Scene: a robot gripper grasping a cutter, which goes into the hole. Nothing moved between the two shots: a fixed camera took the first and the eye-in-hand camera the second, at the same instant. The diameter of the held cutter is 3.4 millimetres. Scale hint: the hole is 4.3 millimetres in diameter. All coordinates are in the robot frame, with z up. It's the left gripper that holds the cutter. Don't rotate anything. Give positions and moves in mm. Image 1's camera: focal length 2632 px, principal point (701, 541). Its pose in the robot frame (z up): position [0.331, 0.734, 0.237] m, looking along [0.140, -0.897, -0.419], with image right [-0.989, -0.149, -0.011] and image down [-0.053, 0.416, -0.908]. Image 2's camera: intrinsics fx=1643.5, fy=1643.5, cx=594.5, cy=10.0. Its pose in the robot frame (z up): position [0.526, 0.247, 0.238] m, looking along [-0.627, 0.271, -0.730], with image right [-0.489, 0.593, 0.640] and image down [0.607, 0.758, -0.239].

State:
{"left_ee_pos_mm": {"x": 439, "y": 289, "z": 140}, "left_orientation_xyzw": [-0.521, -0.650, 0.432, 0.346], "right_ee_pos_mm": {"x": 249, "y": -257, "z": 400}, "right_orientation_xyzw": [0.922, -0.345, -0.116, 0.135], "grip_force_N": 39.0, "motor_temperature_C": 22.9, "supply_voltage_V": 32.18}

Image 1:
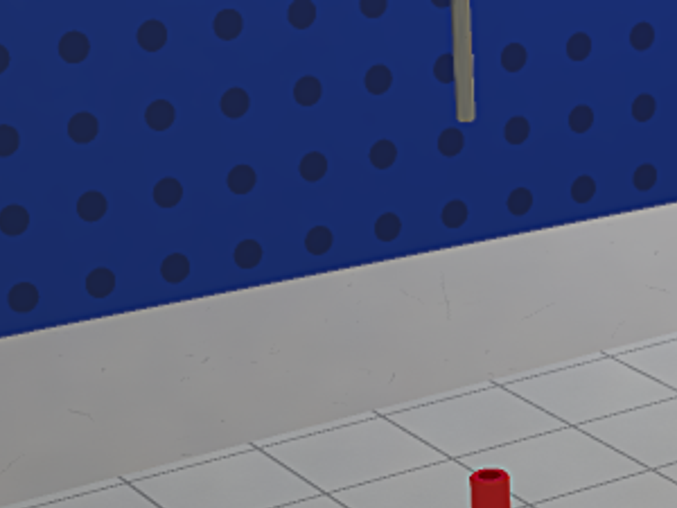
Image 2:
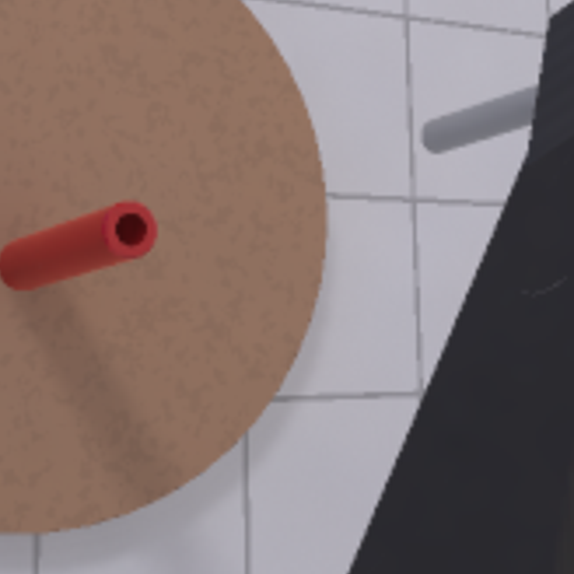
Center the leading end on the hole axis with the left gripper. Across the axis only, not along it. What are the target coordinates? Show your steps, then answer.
Now at {"x": 439, "y": 289, "z": 140}
Move by {"x": -1, "y": 0, "z": 0}
x: 439 - 1 = 438
y: 289 + 0 = 289
z: 140 + 0 = 140
Answer: {"x": 438, "y": 289, "z": 140}
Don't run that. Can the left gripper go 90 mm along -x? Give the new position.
{"x": 349, "y": 289, "z": 140}
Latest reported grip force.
39.0 N
